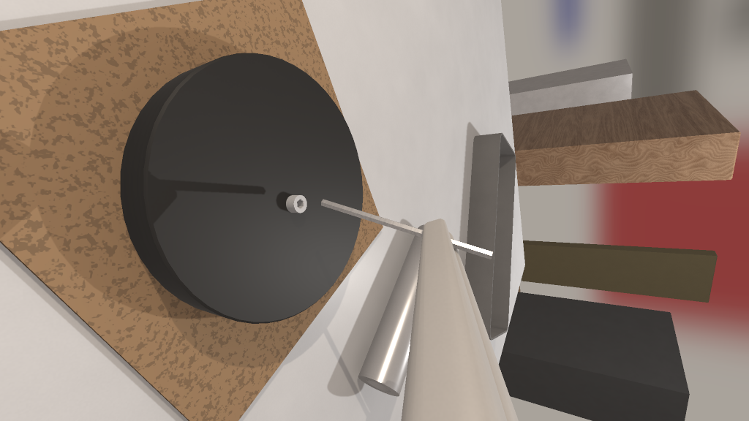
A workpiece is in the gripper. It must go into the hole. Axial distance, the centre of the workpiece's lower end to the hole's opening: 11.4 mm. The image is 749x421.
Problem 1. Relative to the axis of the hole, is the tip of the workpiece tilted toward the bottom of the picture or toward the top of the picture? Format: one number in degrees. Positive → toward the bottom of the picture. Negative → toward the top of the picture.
-15.8
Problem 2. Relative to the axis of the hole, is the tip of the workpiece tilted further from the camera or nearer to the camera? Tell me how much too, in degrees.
13.0 deg nearer
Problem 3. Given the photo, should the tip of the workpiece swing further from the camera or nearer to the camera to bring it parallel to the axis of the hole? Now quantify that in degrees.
13.0 deg further
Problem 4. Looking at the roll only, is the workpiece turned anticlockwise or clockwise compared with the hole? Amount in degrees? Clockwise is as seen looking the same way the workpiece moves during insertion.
Unclear from this view: probably between 12.0 deg clockwise and 32.0 deg anticlockwise. A closer look or another angle would help.
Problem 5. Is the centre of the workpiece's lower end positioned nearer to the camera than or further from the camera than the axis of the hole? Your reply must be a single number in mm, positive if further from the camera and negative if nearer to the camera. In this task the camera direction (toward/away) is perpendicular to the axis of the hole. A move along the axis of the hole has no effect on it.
1.7
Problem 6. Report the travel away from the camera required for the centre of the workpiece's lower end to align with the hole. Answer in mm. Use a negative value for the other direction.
-1.7
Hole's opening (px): (300, 204)
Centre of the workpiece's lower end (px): (322, 202)
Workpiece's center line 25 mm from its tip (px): (375, 219)
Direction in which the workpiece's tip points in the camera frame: [-0.90, -0.28, 0.33]
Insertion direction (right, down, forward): [-0.83, -0.01, 0.55]
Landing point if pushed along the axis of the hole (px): (303, 202)
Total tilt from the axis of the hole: 20.4 deg
